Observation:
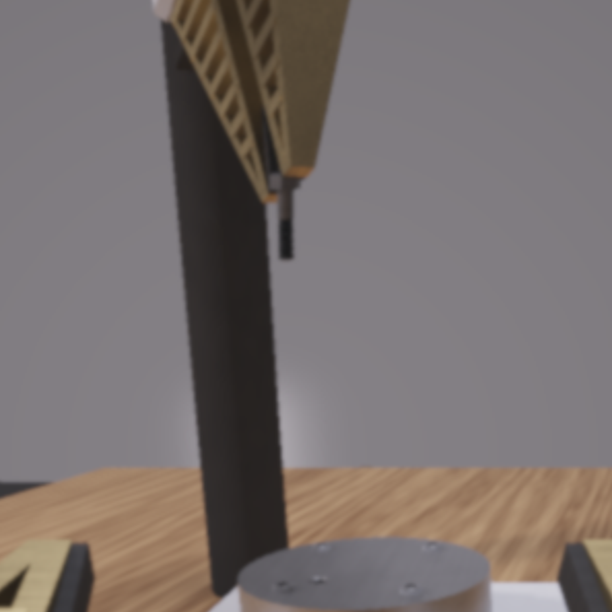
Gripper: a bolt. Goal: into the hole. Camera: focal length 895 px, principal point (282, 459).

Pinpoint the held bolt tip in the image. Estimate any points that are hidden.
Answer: (286, 259)
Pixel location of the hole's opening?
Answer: (318, 580)
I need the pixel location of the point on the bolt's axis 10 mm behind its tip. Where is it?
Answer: (285, 215)
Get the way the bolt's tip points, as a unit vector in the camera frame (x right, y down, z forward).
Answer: [0.01, 0.93, 0.37]
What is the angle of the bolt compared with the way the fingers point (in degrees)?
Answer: 28
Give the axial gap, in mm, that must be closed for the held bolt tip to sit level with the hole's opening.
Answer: 78.1 mm
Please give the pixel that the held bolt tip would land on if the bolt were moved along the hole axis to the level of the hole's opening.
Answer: (310, 574)
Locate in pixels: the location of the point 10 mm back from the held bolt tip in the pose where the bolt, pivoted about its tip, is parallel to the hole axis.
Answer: (282, 216)
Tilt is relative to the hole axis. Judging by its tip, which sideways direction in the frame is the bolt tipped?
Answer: Left
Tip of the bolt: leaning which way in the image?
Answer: Left
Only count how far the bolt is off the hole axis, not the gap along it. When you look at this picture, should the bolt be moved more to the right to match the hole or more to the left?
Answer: right
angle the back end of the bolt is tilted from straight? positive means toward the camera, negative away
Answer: +12°
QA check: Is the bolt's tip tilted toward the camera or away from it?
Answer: The tip is tilted 12° away from the camera.
